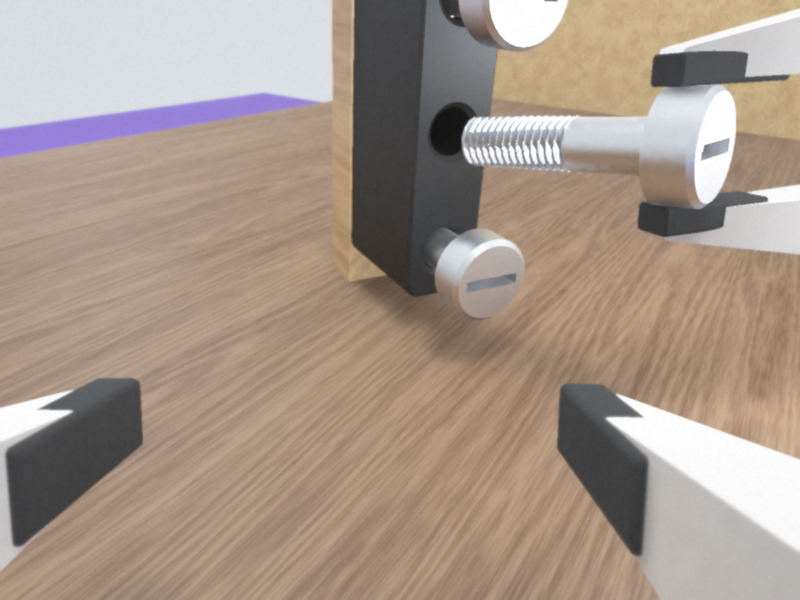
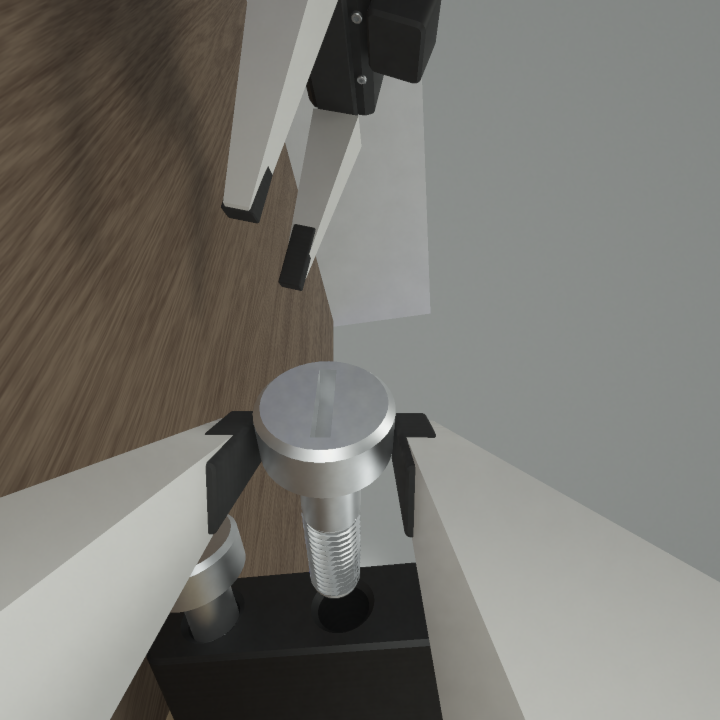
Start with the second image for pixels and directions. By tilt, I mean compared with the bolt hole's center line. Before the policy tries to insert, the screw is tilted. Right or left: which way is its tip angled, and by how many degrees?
Left, 4.2 degrees
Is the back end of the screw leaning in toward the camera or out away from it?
toward
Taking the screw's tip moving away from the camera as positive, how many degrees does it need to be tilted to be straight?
-19.7°
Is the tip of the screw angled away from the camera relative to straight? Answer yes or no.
yes
